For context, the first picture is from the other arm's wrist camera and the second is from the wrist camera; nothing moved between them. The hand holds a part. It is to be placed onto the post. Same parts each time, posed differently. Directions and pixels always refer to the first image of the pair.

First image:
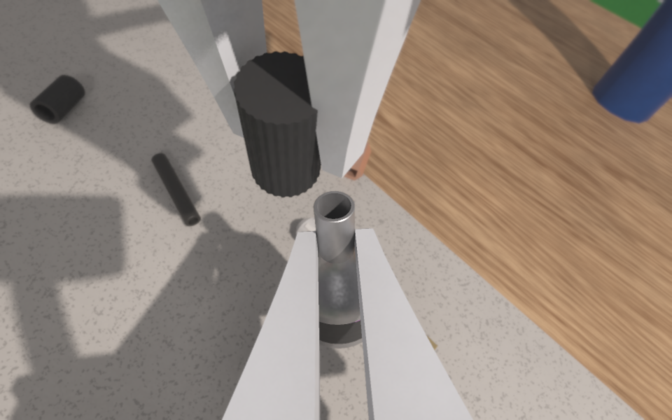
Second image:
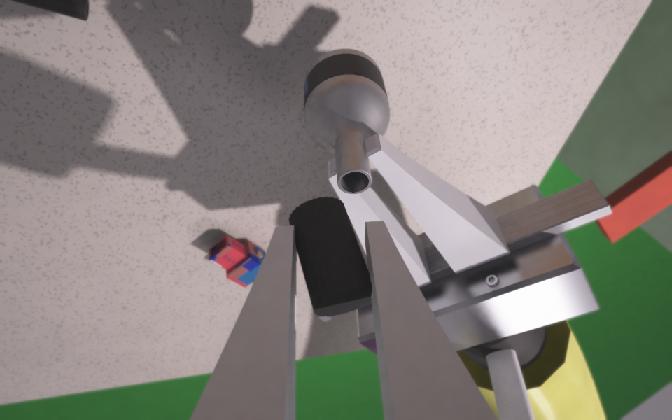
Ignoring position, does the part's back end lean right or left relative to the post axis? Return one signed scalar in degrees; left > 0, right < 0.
-5
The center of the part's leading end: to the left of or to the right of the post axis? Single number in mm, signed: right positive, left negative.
-11
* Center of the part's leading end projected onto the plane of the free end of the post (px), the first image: (290,194)
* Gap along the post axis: 10 mm

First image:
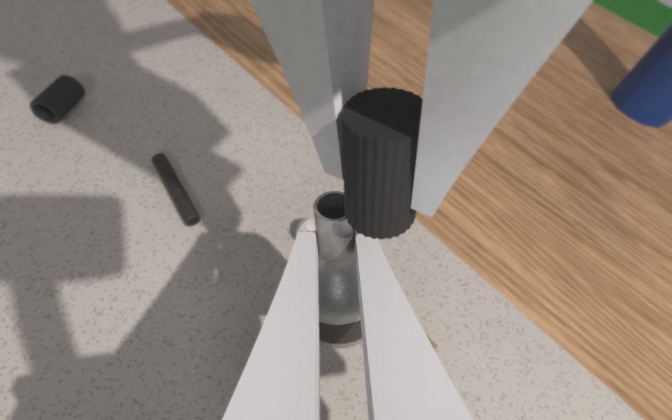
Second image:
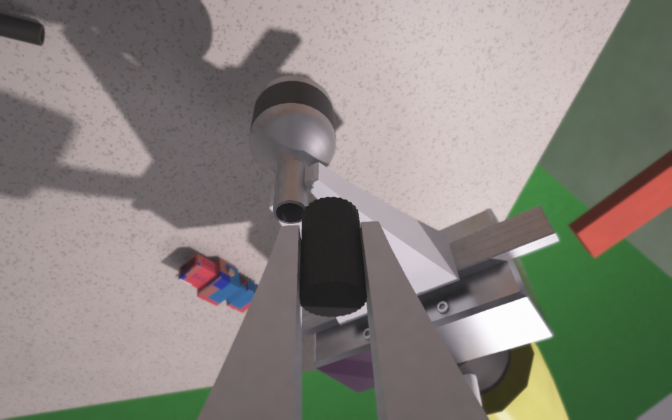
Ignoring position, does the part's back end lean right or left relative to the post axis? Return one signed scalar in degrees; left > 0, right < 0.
1
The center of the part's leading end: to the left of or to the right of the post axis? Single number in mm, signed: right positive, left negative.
11
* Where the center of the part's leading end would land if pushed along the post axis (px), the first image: (379,220)
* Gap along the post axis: 4 mm
